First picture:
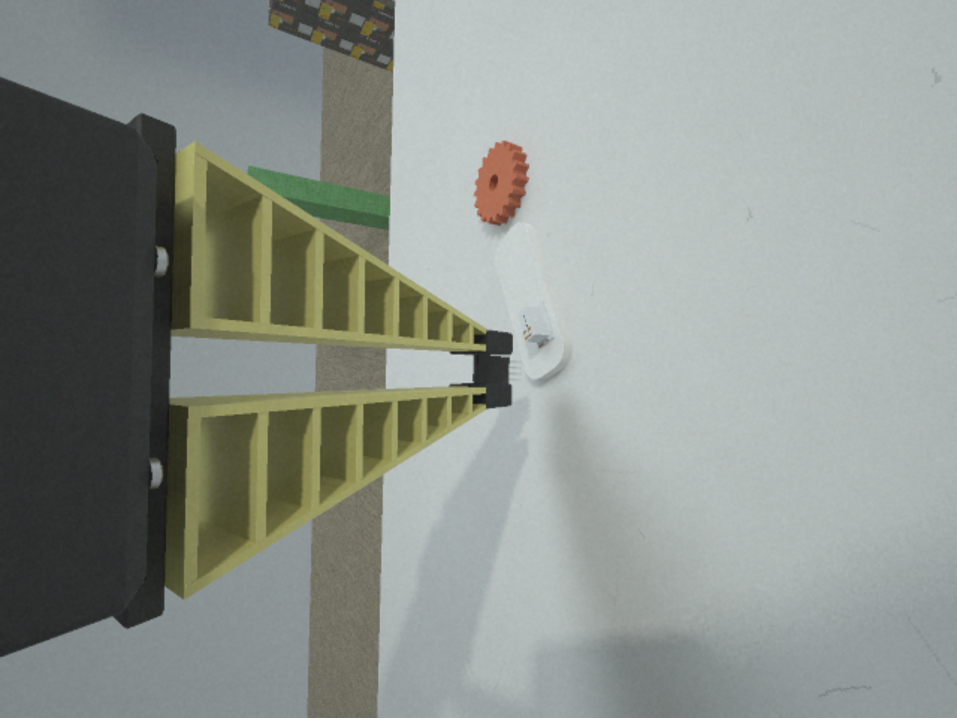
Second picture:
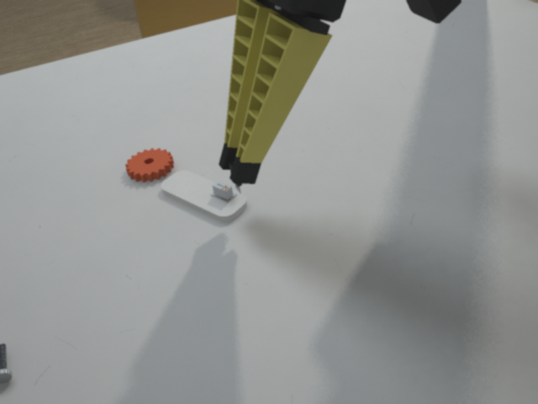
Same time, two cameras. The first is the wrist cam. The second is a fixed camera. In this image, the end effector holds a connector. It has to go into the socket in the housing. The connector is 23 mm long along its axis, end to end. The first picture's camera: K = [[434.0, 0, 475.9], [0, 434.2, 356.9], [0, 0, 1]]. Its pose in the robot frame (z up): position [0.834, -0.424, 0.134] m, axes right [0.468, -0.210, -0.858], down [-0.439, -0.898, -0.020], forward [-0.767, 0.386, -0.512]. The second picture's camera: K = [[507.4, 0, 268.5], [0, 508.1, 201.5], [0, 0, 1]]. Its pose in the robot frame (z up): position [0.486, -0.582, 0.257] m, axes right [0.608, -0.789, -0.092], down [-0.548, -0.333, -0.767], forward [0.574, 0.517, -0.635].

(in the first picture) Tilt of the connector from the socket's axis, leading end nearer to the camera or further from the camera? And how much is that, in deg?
0 degrees

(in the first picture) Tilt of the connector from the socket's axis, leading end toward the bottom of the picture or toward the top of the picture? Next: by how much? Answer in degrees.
down, 2 degrees

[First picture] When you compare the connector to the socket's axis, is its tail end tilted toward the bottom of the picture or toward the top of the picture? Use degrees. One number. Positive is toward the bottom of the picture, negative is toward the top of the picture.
-2

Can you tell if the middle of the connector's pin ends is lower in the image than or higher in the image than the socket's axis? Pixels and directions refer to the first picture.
lower

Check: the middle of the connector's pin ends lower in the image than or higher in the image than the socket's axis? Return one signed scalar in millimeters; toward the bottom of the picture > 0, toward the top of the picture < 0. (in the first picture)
20.9

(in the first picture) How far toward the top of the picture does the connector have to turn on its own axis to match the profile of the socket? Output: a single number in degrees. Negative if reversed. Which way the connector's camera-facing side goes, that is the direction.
25

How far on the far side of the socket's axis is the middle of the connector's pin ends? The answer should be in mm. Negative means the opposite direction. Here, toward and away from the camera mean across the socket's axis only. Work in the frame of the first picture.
-7.0

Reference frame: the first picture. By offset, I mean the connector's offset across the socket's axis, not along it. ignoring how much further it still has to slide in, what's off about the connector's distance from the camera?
it's too close
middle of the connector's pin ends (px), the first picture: (521, 371)
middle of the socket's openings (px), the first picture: (525, 323)
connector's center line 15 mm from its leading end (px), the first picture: (492, 369)
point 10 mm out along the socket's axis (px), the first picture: (507, 322)
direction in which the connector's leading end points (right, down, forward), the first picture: [0.85, 0.06, 0.52]
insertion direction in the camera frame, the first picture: [0.86, 0.02, 0.51]
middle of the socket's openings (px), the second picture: (221, 186)
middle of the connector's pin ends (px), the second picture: (238, 190)
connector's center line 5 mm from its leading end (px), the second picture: (237, 185)
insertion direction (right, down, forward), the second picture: [0.09, 0.77, 0.63]
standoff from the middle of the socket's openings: 6.8 mm
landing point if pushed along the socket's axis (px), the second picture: (239, 197)
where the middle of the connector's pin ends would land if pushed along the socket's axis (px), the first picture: (533, 371)

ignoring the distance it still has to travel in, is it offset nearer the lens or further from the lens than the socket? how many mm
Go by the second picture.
nearer the lens, 18.5 mm

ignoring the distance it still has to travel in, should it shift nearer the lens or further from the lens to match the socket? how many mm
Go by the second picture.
further from the lens, 18.5 mm
